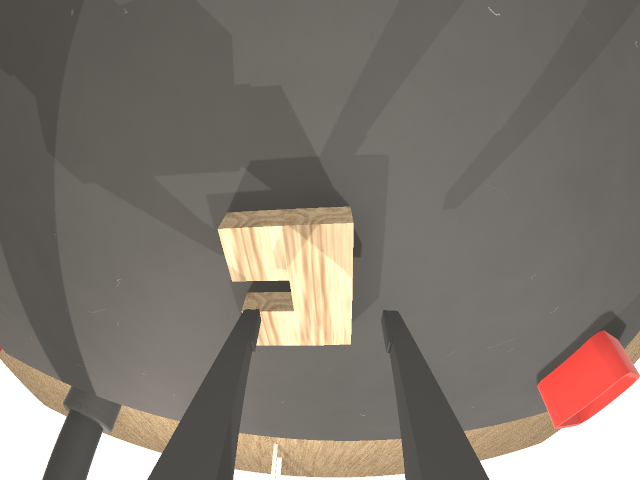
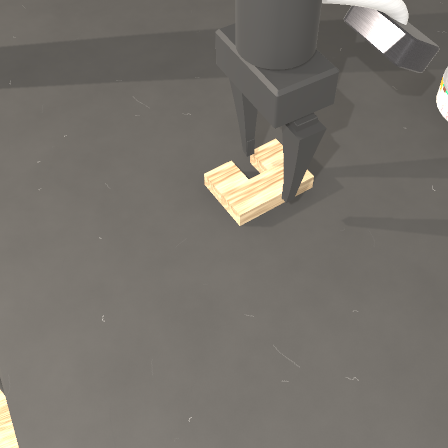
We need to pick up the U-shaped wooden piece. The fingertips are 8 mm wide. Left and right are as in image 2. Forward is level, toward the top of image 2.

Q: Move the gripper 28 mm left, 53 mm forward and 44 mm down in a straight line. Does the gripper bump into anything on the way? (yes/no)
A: yes
